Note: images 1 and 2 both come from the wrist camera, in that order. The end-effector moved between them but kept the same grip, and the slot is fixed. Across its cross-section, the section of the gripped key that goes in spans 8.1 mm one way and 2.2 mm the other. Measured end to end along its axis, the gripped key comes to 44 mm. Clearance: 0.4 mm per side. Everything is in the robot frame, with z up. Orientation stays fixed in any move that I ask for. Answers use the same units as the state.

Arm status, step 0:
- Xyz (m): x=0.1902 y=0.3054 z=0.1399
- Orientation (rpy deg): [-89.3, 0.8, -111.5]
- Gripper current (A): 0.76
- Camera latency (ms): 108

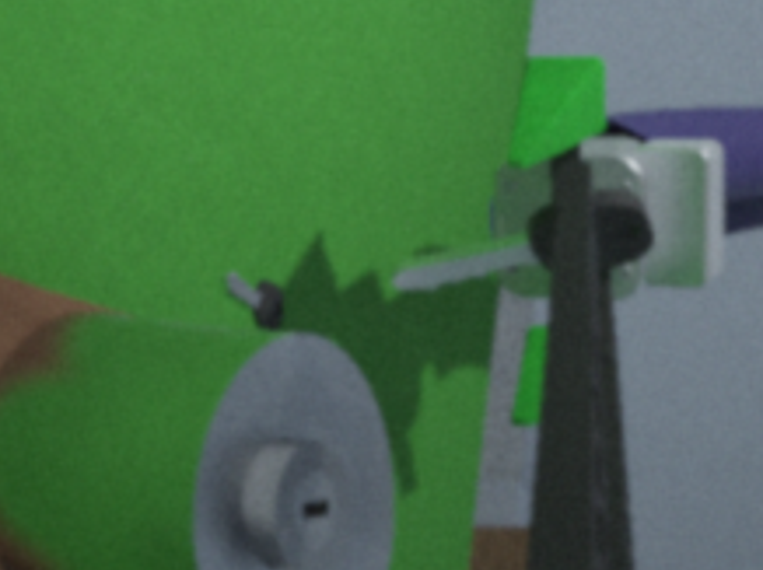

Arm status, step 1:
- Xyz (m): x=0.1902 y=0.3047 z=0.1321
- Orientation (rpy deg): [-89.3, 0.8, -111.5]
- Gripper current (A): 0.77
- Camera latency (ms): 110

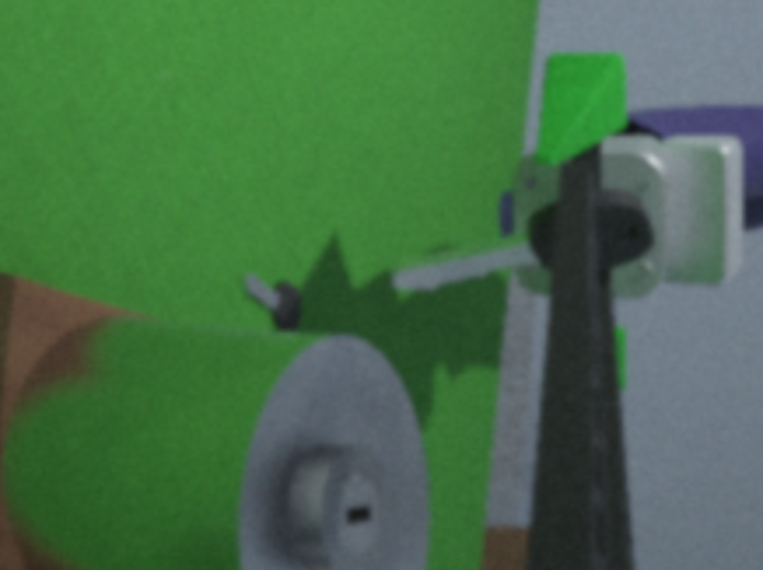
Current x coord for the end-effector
0.1902
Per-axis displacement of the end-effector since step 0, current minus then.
x=0.0000 y=-0.0007 z=-0.0078
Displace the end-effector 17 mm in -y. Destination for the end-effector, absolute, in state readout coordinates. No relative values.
x=0.1902 y=0.2877 z=0.1321
